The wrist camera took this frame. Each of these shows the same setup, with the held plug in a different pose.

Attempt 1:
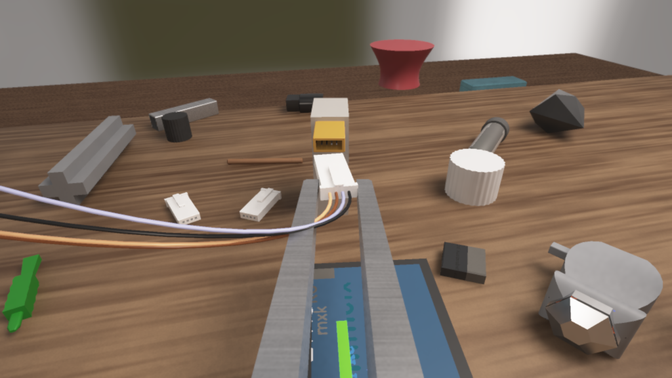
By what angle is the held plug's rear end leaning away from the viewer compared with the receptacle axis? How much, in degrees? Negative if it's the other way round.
-0.7
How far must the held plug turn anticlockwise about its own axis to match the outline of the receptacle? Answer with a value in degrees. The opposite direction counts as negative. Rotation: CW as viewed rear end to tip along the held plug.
0.6
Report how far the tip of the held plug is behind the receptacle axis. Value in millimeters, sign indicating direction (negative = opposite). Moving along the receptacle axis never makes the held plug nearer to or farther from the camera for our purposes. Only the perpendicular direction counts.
-2.1
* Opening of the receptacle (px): (329, 145)

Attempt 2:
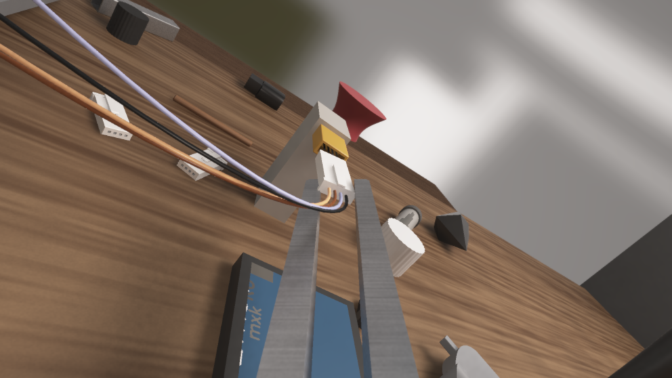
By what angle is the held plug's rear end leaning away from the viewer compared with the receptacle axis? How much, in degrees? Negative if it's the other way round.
2.0
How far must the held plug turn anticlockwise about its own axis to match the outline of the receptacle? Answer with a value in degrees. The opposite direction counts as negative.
-8.2
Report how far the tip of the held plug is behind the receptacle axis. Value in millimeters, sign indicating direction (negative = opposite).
-2.1
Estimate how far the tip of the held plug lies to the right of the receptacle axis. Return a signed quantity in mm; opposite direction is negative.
-0.7
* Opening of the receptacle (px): (331, 154)

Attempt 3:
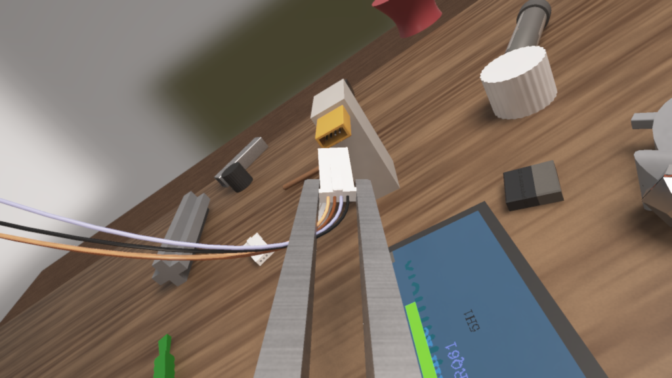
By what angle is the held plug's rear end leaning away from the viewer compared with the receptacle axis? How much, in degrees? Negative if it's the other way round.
7.5
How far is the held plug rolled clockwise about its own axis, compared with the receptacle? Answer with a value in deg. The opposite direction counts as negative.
31.4
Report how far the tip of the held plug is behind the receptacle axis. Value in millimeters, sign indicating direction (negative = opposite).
0.0
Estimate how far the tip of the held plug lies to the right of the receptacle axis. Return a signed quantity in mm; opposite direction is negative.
0.0
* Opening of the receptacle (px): (333, 137)

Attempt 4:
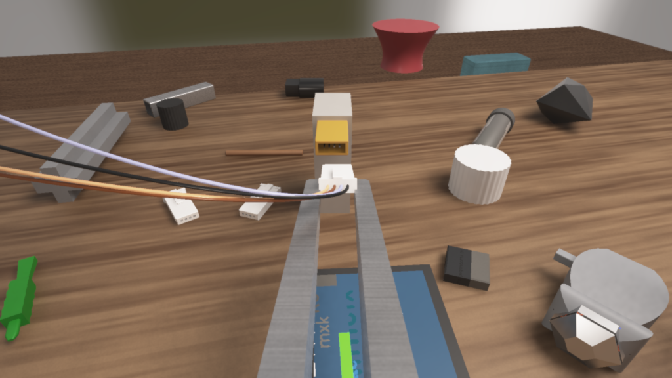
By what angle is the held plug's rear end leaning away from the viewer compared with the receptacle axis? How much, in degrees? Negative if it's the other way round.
-19.9
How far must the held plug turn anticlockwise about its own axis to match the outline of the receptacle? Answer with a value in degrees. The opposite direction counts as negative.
0.0
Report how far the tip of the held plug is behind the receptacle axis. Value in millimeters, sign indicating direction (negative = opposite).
4.0
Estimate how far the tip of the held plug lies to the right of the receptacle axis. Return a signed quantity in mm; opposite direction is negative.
2.5
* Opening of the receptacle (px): (331, 148)

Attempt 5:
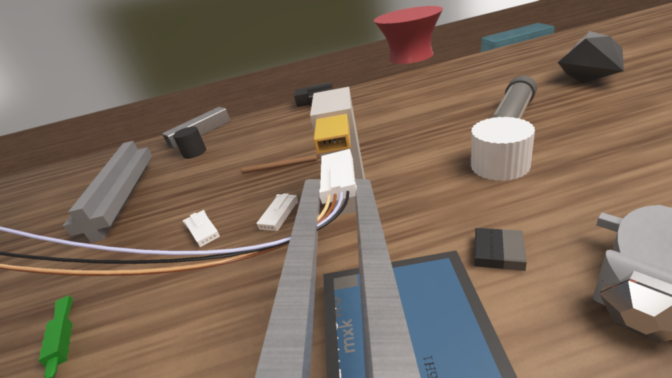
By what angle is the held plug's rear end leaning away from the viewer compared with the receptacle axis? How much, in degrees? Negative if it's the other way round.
0.0
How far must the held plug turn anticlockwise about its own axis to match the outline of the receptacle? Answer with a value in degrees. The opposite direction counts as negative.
-4.7
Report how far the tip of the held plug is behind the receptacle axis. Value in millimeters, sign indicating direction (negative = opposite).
3.0
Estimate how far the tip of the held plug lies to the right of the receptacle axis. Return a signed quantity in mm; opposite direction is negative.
2.3
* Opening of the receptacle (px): (332, 144)

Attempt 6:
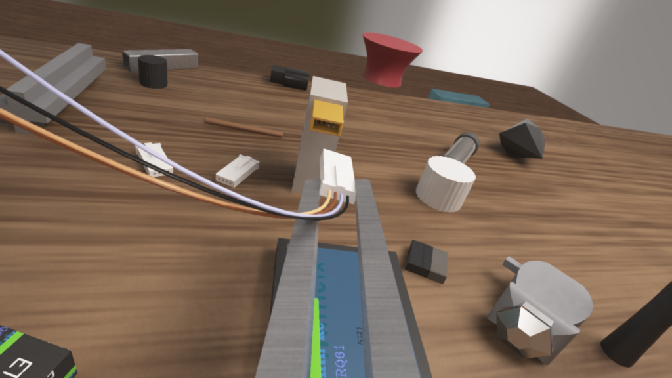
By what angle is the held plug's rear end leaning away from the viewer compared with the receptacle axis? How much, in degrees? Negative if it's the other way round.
-0.3
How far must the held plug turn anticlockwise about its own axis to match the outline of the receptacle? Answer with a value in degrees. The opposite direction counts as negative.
7.5
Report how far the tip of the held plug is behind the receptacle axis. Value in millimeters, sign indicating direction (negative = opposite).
3.6
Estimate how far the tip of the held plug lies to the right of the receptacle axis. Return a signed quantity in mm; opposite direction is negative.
4.3
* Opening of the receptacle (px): (326, 126)

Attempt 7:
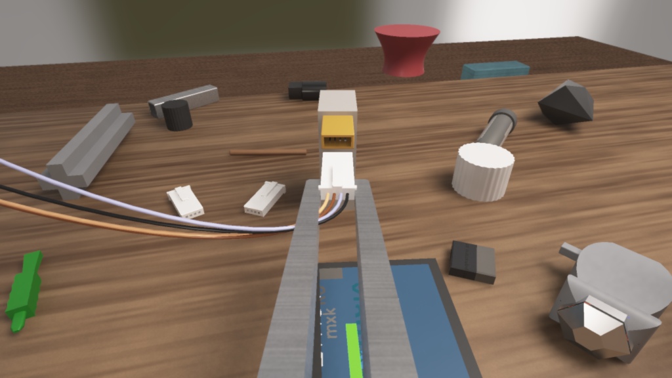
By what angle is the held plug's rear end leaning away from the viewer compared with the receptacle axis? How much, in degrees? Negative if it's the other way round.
0.0
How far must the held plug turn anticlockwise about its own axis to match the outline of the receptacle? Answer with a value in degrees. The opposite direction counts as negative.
0.0
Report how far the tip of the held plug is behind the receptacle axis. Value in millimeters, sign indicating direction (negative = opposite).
0.0
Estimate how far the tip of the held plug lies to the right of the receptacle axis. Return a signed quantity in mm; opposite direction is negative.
0.0
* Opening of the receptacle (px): (337, 141)

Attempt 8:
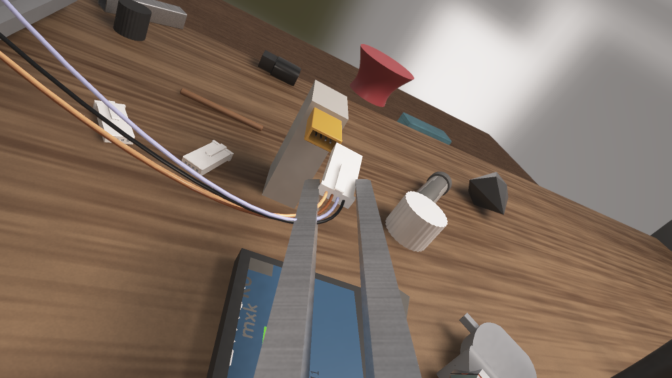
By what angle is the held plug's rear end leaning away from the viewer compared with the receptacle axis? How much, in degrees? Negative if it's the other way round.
7.3
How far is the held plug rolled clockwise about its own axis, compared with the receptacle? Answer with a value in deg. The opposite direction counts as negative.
-1.4
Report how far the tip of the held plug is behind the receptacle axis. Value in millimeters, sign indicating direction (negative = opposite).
1.9
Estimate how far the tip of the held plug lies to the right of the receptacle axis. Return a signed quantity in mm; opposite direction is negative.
11.0
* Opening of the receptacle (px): (323, 140)
